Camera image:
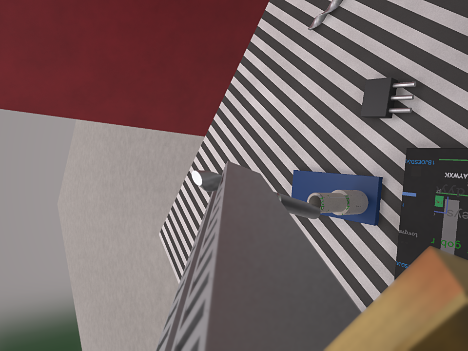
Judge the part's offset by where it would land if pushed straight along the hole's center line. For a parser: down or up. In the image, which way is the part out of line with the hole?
down
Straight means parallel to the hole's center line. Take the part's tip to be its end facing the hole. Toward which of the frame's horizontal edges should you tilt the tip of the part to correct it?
Toward the top edge
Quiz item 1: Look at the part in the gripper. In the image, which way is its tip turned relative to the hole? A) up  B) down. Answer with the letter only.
B
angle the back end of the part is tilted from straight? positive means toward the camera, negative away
+9°
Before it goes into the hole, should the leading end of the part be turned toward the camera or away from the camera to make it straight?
toward
